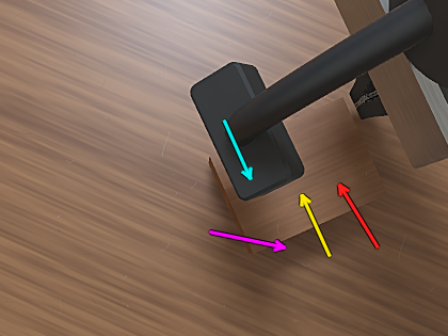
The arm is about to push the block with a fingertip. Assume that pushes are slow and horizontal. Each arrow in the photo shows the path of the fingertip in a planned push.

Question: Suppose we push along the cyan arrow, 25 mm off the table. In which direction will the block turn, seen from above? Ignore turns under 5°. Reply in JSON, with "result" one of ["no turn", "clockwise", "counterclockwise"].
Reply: {"result": "counterclockwise"}
